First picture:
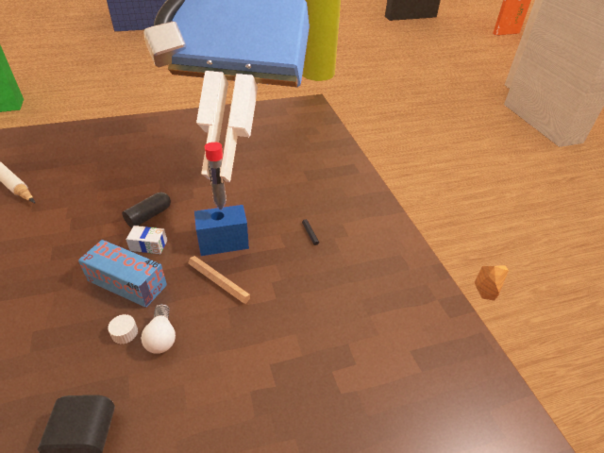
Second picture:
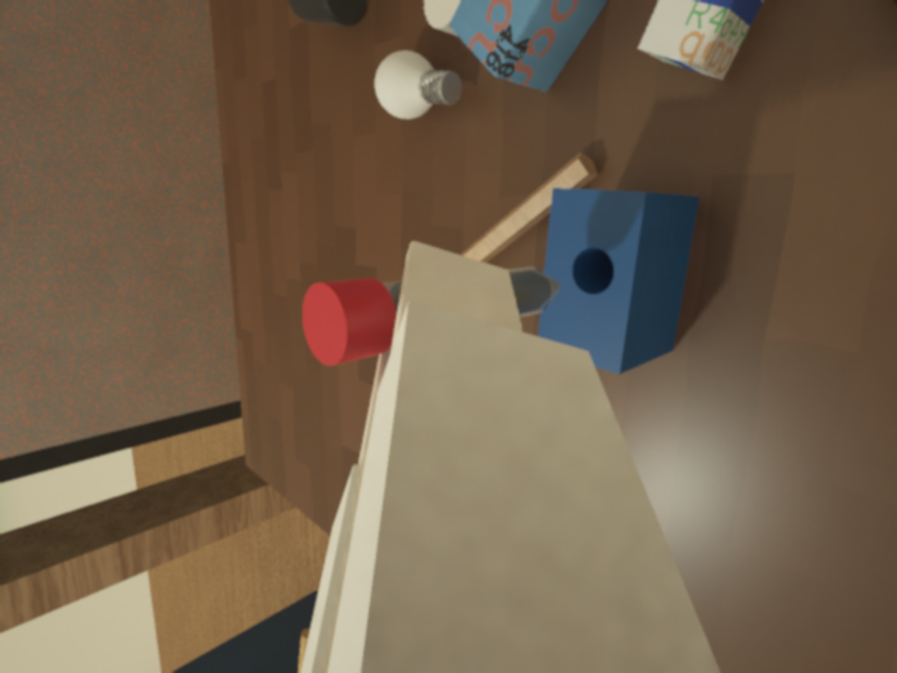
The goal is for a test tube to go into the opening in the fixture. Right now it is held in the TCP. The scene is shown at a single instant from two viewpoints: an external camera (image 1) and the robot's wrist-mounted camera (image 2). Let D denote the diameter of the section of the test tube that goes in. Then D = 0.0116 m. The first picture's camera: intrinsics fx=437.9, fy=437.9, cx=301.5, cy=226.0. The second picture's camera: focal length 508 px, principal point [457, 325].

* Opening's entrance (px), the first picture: [217, 215]
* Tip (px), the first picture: [221, 209]
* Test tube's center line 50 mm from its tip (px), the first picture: [215, 164]
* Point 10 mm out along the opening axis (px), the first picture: [216, 207]
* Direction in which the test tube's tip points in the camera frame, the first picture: [-0.03, 0.73, 0.68]
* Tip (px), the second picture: [555, 286]
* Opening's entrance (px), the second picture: [592, 271]
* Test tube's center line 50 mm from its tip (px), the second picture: [405, 311]
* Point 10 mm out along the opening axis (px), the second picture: [572, 274]
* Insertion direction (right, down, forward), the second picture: [0.70, -0.14, 0.70]
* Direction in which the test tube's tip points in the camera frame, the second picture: [0.70, -0.15, 0.70]
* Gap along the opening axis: 10.8 mm
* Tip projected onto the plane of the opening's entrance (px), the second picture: [578, 283]
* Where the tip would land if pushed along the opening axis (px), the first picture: [222, 218]
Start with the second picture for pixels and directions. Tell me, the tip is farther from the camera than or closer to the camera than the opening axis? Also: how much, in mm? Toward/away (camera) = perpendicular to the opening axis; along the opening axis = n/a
Farther, 4.8 mm
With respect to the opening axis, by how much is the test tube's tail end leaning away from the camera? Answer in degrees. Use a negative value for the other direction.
0
